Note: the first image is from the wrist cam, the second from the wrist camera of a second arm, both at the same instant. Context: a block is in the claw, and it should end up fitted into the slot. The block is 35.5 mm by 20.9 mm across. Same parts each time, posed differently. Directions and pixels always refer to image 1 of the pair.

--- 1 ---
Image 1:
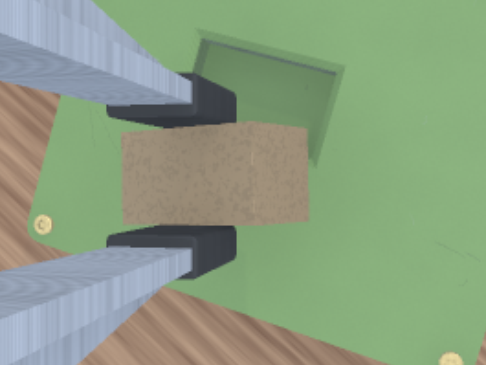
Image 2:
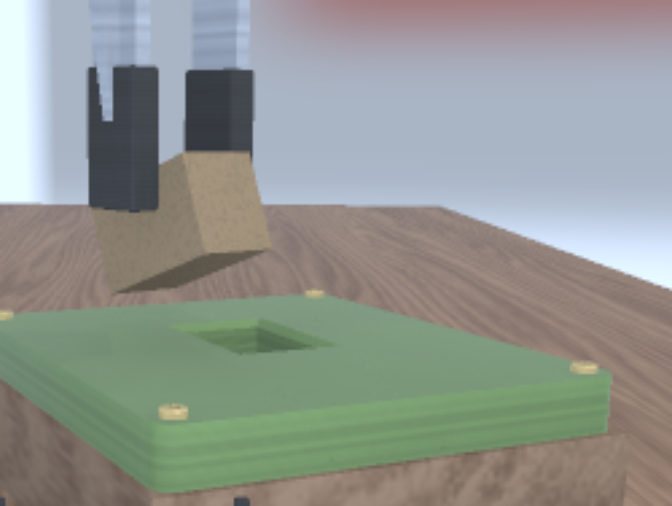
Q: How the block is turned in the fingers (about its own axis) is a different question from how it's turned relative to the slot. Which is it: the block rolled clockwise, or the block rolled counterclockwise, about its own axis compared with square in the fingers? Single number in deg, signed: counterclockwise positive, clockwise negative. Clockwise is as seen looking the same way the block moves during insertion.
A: +1.7

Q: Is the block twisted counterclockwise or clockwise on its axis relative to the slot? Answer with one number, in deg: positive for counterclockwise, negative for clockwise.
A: +17.9

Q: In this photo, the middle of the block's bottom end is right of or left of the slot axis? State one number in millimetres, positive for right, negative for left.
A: +0.8
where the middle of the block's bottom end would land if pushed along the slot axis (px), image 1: (257, 176)
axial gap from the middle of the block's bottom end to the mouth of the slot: 17.6 mm

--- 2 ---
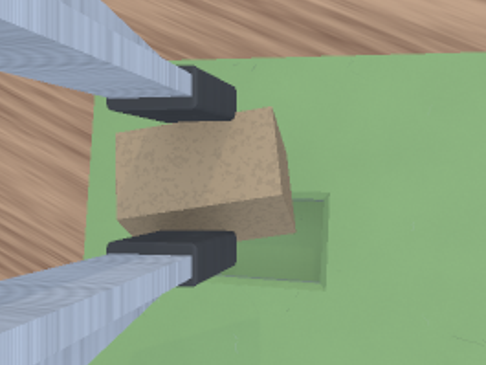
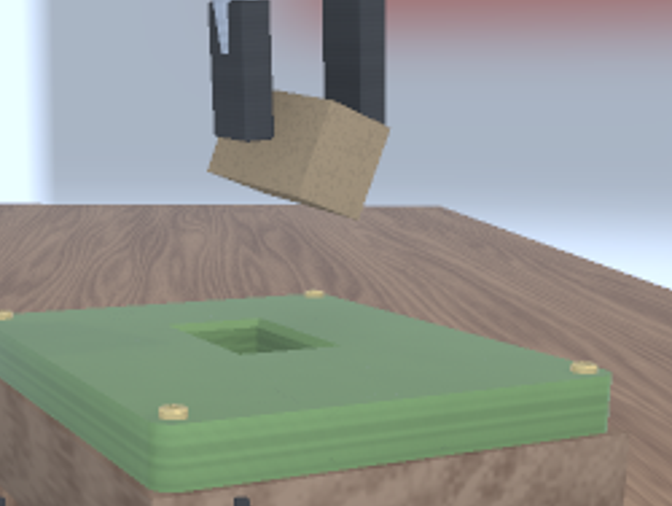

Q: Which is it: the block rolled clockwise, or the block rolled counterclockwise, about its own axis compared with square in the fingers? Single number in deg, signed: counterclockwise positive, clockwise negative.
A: +9.7

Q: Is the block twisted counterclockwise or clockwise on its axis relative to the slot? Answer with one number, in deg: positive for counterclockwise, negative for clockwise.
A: +12.2

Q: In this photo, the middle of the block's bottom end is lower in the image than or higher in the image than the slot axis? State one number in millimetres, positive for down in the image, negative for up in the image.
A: -7.8
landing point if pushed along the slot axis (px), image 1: (255, 210)
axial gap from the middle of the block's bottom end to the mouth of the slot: 34.3 mm

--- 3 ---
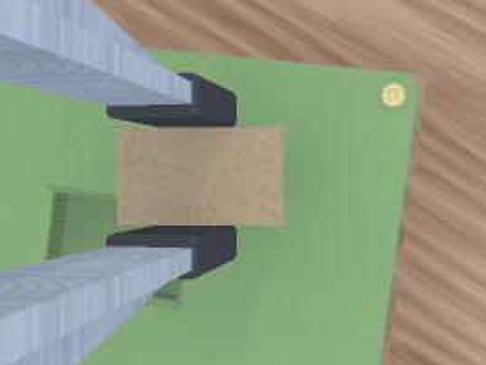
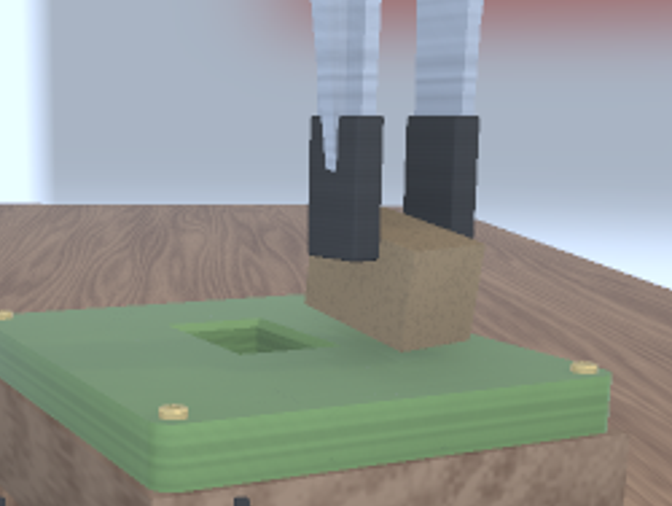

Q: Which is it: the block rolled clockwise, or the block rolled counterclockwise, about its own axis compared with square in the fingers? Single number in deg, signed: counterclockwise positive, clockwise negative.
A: +0.2

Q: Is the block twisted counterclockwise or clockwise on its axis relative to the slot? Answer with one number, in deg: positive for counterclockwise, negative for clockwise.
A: +7.7

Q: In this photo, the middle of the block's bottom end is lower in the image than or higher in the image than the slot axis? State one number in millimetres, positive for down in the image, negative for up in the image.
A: -14.5
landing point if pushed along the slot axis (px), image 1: (214, 173)
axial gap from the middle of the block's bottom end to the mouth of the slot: 5.9 mm

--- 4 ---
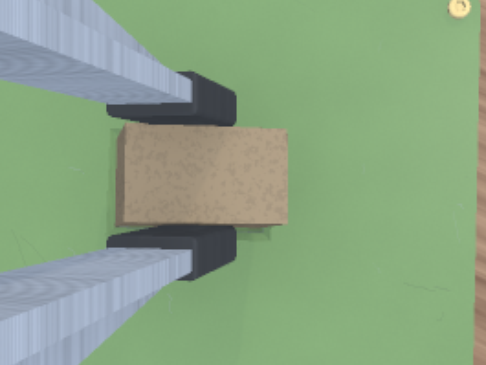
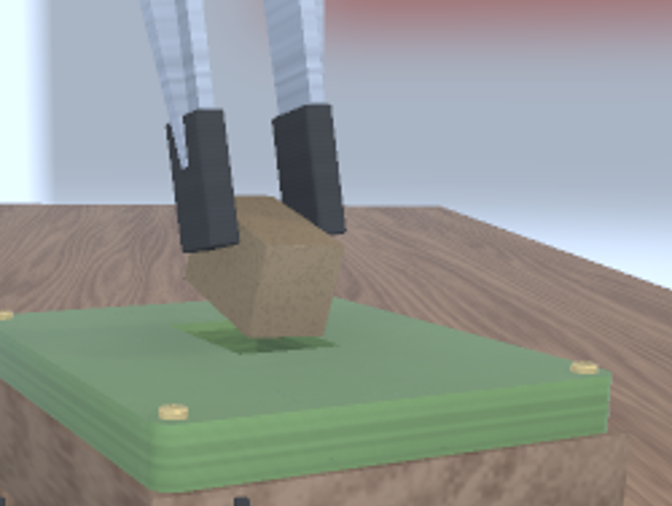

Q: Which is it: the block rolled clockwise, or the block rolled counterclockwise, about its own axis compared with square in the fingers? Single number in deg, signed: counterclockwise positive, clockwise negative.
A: -1.4

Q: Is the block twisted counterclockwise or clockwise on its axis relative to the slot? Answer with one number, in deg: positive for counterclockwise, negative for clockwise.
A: +1.7

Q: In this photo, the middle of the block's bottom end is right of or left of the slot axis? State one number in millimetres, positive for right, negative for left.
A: +0.5
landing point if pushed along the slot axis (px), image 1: (191, 185)
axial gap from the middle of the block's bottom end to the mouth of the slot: 7.2 mm

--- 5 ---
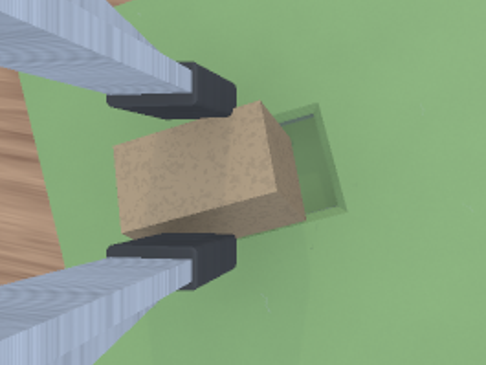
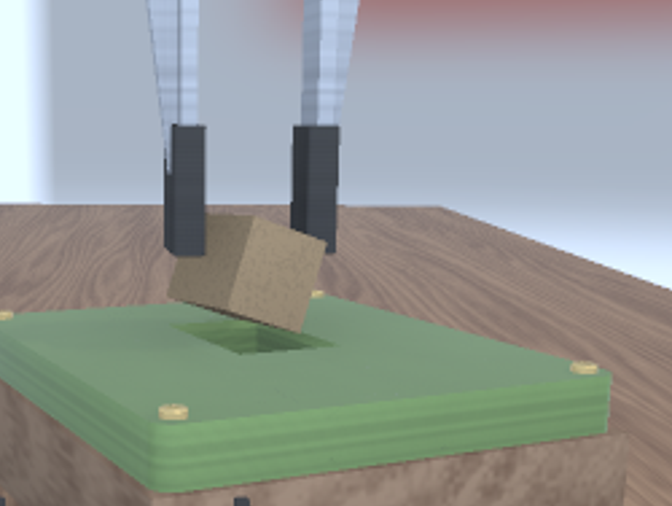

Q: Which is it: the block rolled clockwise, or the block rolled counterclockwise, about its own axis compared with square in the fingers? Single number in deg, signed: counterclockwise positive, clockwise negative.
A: +16.0

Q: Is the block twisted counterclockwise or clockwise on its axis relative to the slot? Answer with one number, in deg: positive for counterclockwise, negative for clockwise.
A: -0.2

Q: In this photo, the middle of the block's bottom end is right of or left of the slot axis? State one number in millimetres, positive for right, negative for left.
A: -4.4
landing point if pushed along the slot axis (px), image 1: (232, 197)
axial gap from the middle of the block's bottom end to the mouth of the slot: 4.6 mm

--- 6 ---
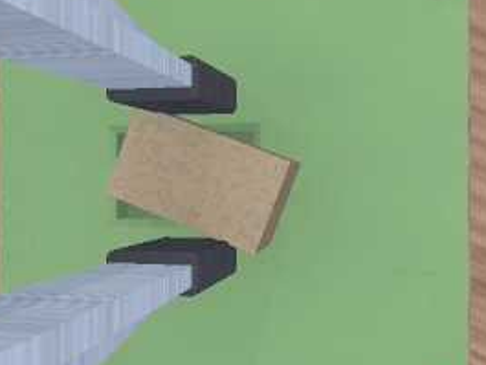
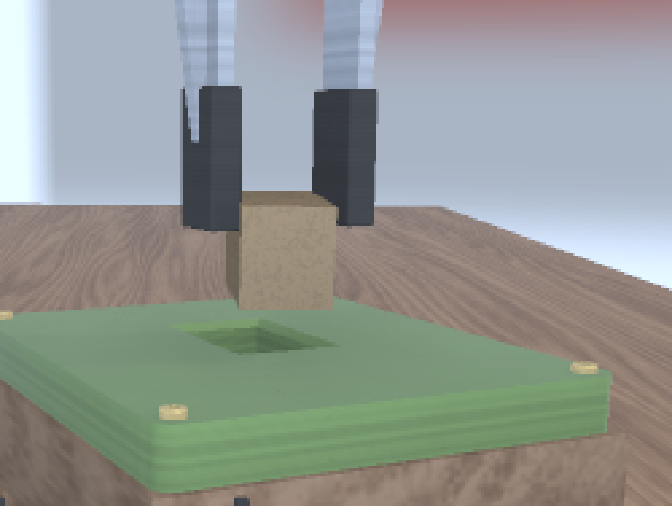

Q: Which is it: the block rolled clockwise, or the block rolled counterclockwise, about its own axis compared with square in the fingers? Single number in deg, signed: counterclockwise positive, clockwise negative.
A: -21.1

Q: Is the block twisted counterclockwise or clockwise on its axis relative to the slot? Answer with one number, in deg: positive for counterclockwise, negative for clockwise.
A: -21.1

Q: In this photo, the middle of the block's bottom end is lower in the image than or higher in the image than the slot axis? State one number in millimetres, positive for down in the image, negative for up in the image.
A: +0.4
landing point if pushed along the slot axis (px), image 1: (228, 177)
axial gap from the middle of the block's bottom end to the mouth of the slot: 11.8 mm
